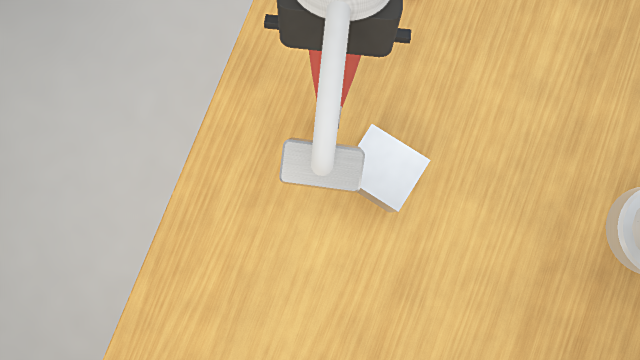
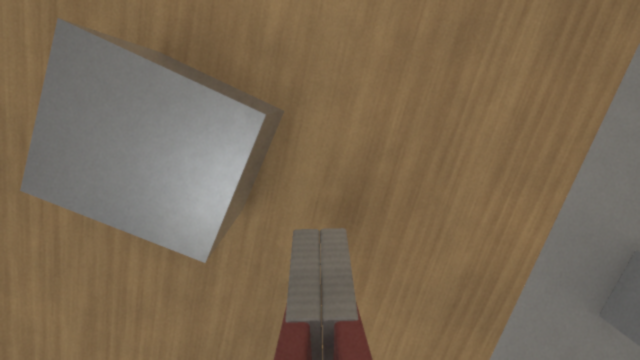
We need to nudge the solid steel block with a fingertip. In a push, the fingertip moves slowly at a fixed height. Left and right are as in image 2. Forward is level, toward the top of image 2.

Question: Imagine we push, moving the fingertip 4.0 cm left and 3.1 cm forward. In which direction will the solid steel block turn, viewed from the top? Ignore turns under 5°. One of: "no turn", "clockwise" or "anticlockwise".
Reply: no turn

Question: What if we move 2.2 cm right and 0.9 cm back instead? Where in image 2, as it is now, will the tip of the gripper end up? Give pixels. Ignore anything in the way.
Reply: (371, 271)

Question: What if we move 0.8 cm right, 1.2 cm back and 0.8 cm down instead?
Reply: (338, 267)

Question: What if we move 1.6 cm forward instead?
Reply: (320, 216)

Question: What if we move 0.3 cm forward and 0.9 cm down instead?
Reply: (319, 236)

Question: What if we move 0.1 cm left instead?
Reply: (316, 252)

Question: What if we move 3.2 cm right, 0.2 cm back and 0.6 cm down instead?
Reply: (393, 250)
